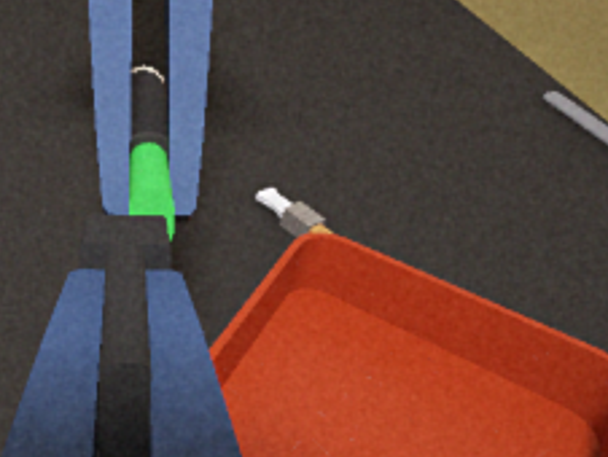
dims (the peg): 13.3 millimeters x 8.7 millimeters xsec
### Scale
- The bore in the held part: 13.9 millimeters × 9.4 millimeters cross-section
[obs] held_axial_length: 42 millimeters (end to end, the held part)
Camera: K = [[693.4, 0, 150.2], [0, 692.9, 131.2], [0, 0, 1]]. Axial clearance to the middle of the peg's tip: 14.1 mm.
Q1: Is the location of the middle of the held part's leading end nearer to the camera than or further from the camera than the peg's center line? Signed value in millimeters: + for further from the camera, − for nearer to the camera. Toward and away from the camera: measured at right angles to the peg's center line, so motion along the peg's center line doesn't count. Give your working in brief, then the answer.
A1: Leading end at (124, 263), peg at (151, 219)
Gap along the axis ≈ 14.1 mm
Pushed straight on, it lands at (125, 228)
Its miss has a component of 8.7 px further from the camera
Scale that way ≈ 4.73 px/mm
Offset = 8.7 / 4.73 = 1.8 mm
Answer: 1.8

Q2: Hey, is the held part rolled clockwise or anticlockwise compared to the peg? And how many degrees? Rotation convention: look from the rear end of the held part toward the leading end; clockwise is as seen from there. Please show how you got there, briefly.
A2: Across its leading end, its midline runs from (84, 263) to (165, 263)
Matched to the peg, that would run from (84, 263) to (165, 263)
So it's rolled about 0°
Answer: 0 degrees

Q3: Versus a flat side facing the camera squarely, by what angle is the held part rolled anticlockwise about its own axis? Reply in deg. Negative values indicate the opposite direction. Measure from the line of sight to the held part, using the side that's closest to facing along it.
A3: -1

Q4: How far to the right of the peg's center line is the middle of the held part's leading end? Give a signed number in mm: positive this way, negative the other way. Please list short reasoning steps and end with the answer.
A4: Leading end at (124, 263), peg at (151, 219)
Gap along the axis ≈ 14.1 mm
Pushed straight on, it lands at (125, 228)
Its miss has a component of 25.9 px to the left
Scale that way ≈ 5.17 px/mm
Offset = 25.9 / 5.17 = 5.0 mm
Answer: -5.0
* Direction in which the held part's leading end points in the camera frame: [-0.03, -0.29, 0.96]
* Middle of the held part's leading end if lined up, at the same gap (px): (153, 253)
